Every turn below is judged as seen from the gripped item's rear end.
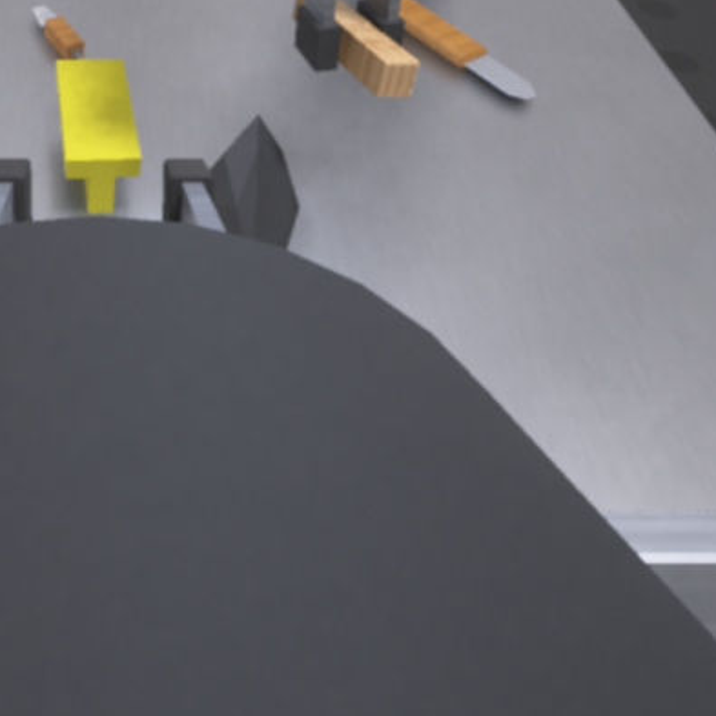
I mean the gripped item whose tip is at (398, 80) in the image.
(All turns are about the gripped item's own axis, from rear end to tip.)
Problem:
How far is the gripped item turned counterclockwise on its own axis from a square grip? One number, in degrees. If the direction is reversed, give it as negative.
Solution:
+8
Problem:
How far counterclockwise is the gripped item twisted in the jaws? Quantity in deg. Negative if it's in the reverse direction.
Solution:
+8
